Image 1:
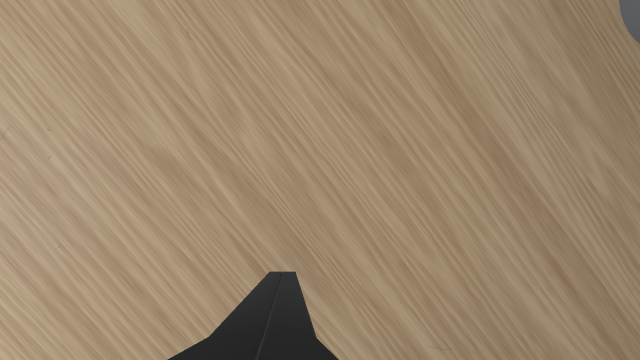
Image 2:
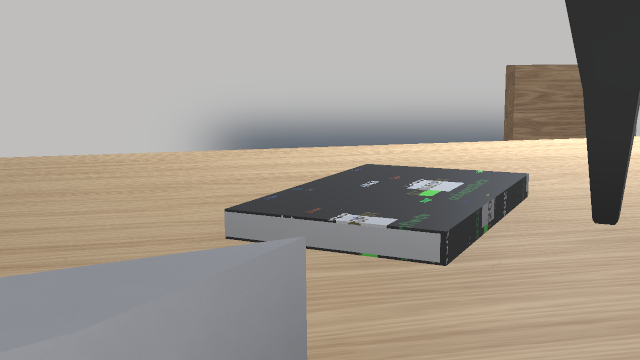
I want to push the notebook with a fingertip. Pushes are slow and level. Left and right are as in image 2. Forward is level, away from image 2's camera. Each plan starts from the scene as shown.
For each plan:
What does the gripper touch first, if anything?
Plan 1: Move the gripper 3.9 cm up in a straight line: Nothing
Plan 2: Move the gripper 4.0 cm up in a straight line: Nothing
